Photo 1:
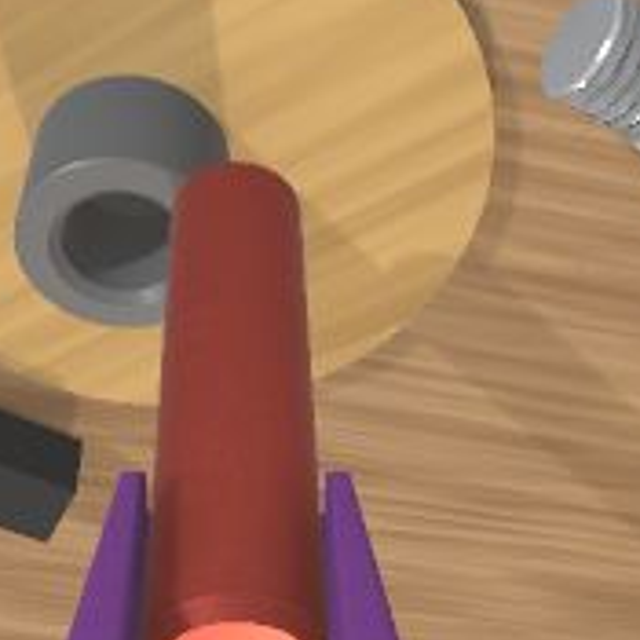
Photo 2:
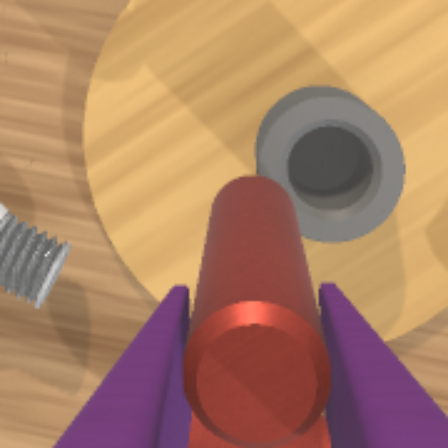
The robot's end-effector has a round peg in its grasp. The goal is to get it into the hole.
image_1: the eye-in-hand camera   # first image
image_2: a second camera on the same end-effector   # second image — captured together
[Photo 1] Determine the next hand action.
Move the round peg 16.1 mm to the left and 10.6 mm further from the camera. Then guide it straight in.
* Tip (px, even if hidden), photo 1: (236, 208)
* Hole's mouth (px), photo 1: (121, 250)
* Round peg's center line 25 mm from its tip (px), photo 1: (236, 327)
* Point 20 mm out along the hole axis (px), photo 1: (110, 342)
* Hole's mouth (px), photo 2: (330, 170)
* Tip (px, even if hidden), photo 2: (252, 215)
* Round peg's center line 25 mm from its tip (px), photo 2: (253, 252)
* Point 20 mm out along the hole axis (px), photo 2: (342, 193)
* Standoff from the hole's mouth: 1.7 mm
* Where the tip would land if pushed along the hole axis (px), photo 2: (252, 212)
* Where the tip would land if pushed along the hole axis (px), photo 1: (236, 200)

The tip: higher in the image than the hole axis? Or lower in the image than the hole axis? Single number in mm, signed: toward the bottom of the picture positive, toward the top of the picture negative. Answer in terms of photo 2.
9.5

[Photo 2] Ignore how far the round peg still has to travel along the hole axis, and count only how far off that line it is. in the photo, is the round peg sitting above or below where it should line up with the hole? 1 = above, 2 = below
2
